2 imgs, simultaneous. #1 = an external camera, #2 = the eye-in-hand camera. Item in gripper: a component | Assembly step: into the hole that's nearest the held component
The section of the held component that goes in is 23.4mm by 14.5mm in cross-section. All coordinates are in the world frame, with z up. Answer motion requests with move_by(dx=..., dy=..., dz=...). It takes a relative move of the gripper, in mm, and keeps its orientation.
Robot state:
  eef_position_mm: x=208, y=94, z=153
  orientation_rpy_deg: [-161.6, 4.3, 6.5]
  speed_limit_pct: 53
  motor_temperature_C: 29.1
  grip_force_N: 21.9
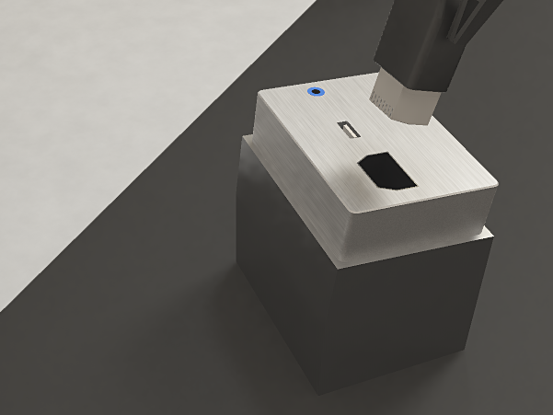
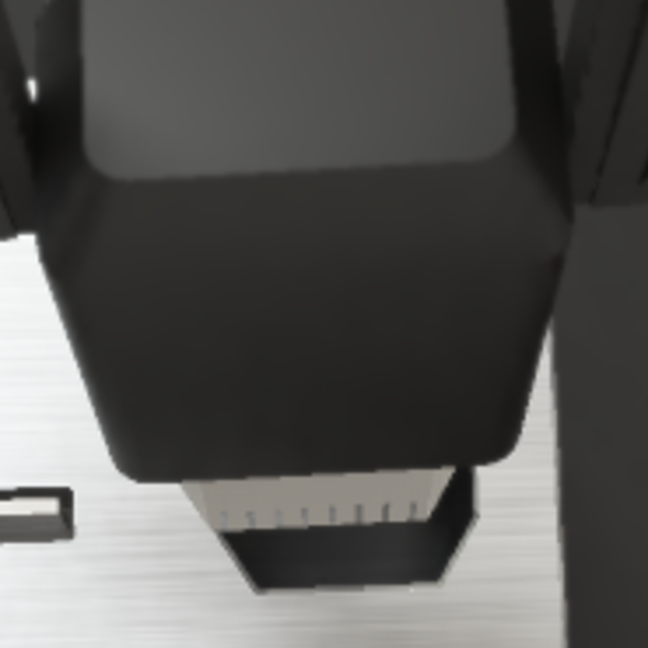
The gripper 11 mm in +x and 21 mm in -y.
move_by(dx=11, dy=-21, dz=0)
